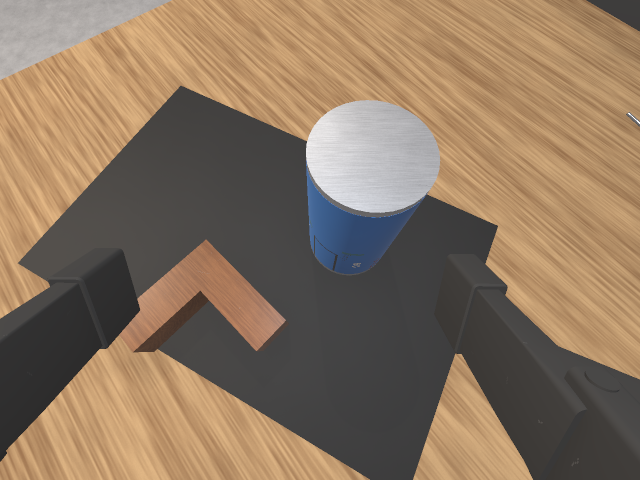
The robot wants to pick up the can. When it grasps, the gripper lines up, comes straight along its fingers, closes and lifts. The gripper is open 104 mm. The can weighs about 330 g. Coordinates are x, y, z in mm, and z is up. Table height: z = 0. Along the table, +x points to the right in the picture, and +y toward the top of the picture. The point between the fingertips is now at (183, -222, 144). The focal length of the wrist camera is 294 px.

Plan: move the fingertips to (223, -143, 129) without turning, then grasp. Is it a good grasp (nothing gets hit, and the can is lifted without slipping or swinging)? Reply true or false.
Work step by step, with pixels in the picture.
Open fingertips: (271, 125) and (487, 130)
Their height above the table: 129 mm
Way in: clear.
The fingers overlap it by 1 mm from their tips.
Width at the pads: 65 mm
Once gripped, the pads press on it head-on.
Weight: about 330 g
Center of mass: (356, 207)
The pads can hold that.
Answer: true
